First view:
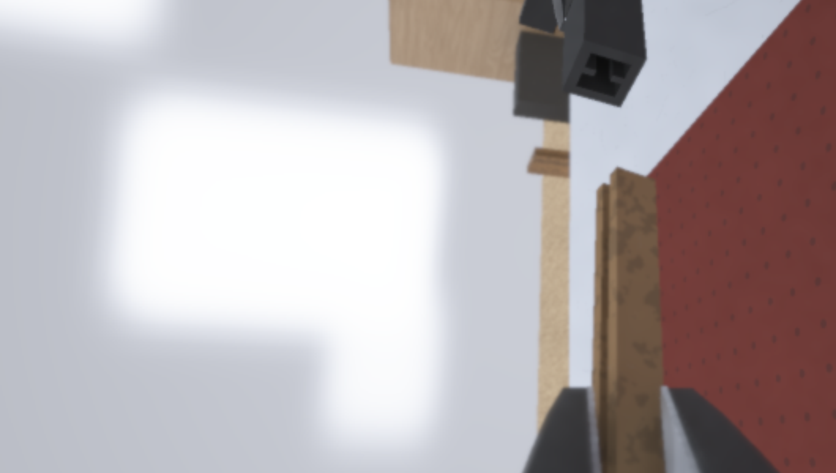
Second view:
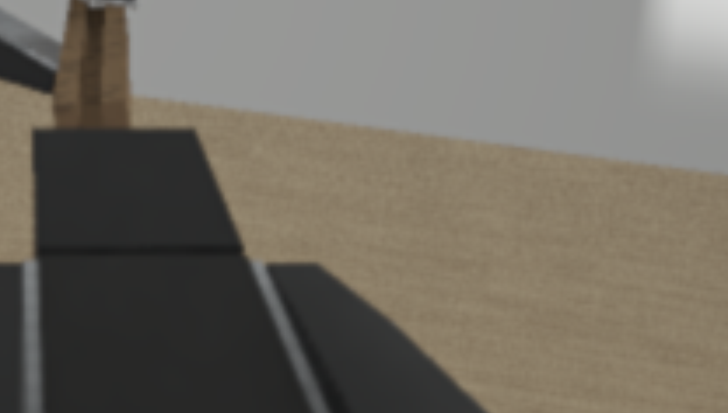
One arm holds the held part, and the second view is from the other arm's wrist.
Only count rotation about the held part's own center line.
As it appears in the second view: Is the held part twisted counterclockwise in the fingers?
Yes
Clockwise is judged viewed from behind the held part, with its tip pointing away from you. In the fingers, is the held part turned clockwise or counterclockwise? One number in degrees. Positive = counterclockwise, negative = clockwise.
-26
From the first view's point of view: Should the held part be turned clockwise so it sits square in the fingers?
No
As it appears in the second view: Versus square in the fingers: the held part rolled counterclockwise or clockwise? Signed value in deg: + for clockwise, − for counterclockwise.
-26
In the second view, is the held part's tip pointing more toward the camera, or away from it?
Toward
